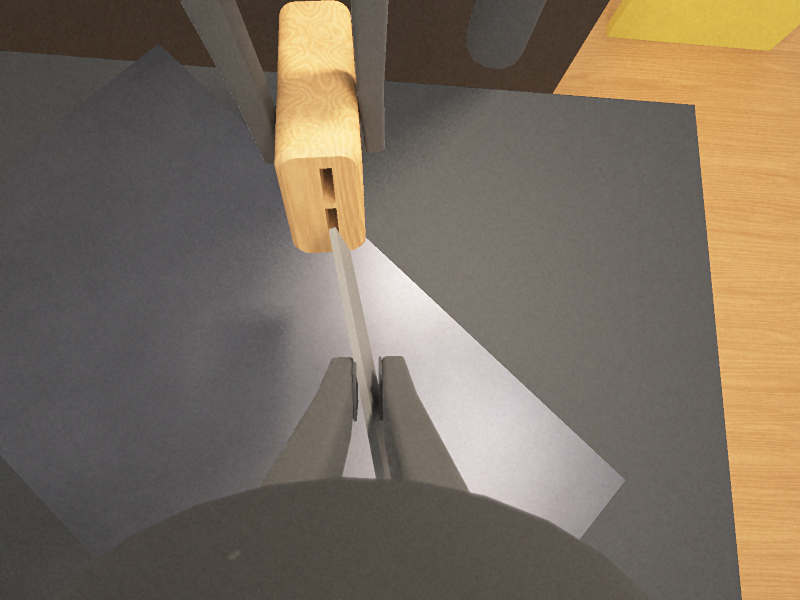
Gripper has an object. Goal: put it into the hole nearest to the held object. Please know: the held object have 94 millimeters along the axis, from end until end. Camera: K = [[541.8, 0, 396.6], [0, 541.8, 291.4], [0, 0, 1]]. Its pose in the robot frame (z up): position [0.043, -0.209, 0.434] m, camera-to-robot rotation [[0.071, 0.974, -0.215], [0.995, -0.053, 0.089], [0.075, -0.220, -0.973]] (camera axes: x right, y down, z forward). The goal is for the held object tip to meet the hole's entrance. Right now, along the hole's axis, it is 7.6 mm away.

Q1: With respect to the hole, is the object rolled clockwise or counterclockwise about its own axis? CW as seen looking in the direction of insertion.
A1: counterclockwise
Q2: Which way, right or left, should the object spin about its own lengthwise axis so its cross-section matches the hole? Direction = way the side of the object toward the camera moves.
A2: right
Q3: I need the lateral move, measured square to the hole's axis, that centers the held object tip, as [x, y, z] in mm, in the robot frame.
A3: [-0.3, -2.5, 0.8]
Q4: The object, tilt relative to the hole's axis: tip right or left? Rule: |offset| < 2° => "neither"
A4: left
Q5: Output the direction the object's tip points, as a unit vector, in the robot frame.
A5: [-0.94, -0.12, -0.31]
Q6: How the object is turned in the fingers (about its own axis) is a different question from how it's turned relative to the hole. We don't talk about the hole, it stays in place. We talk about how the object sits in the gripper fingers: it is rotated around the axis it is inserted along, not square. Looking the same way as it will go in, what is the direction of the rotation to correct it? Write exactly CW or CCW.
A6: CW
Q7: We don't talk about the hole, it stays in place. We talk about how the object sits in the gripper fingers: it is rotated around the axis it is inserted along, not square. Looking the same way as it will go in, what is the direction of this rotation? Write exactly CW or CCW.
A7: CCW
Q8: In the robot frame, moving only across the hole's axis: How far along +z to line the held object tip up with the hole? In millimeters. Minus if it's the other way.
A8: 0.8
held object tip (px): (339,239)
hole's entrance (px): (332,223)
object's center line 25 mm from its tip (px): (350,293)
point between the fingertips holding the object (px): (368,379)
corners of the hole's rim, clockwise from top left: (324,208), (336,208), (339,236), (329,237)
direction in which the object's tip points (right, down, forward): [-0.21, -0.84, 0.49]
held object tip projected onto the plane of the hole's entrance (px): (338,224)
